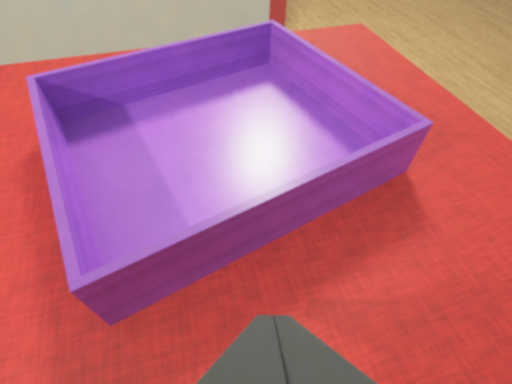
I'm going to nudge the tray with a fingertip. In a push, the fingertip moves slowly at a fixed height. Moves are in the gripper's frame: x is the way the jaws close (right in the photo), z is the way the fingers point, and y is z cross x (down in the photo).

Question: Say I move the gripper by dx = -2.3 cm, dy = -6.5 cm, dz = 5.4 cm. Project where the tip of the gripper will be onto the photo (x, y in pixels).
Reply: [227, 160]

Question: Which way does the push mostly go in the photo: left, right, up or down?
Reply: up

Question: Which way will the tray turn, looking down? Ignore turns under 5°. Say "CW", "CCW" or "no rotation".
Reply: no rotation

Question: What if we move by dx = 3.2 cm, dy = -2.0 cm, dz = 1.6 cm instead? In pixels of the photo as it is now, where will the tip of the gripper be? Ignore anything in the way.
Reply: [347, 257]
